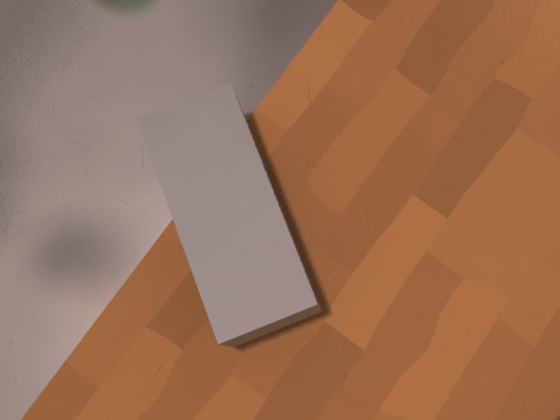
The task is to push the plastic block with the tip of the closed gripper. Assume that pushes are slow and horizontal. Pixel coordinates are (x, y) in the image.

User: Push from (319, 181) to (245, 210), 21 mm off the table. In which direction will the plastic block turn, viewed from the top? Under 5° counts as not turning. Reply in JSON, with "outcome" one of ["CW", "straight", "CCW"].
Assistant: {"outcome": "straight"}
